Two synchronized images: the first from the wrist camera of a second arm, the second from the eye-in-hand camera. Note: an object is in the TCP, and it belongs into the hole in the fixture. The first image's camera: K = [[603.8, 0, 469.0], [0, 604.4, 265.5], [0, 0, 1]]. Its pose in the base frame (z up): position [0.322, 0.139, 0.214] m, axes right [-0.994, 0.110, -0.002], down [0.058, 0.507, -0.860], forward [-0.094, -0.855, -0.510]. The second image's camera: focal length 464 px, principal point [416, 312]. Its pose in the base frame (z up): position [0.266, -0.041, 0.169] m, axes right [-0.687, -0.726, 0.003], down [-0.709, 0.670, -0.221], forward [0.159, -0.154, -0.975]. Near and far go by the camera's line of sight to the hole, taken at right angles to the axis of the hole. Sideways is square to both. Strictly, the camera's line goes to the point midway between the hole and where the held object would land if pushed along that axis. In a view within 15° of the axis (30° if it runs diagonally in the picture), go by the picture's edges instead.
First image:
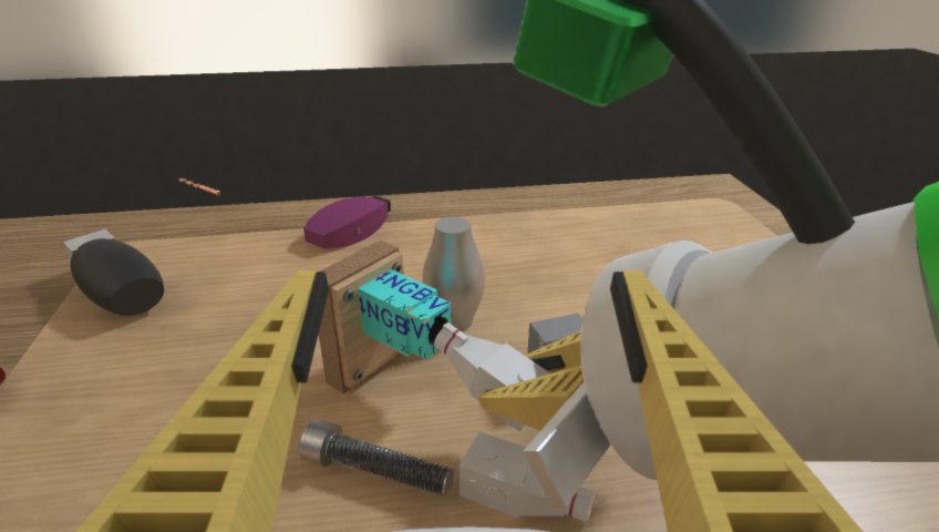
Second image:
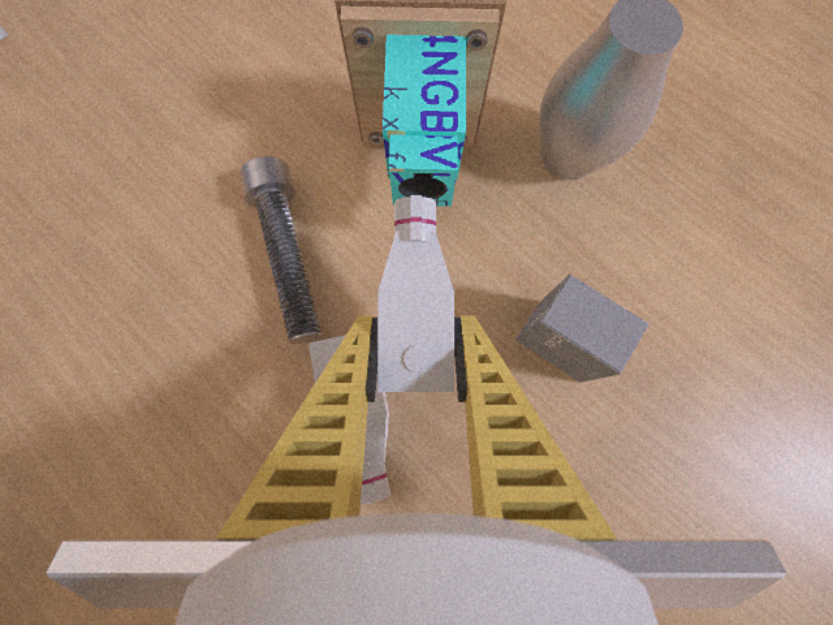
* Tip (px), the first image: [442, 335]
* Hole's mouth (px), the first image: [438, 331]
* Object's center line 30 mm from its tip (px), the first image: [494, 373]
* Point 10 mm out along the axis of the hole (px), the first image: [455, 339]
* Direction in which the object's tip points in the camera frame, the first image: [-0.78, -0.50, 0.39]
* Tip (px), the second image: [415, 201]
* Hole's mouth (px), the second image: [422, 189]
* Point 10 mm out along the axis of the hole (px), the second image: [421, 221]
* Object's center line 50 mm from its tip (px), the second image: [415, 375]
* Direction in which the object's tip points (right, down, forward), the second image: [0.00, -1.00, -0.01]
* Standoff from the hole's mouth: 4.1 mm
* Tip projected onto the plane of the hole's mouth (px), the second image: [415, 188]
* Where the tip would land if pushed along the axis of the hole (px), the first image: [435, 332]
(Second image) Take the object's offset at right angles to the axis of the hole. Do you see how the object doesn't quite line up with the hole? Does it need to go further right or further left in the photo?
It needs to go further right.
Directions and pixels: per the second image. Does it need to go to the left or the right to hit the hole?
right
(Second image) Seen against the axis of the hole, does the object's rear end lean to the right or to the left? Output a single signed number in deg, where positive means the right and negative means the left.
+1
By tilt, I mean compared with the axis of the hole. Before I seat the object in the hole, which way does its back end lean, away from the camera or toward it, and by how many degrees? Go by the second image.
Away from the camera, by 14 degrees.
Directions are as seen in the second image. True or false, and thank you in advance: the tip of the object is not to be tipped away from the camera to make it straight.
False
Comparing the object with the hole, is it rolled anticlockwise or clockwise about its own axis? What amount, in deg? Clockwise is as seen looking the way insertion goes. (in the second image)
Clockwise, 2°
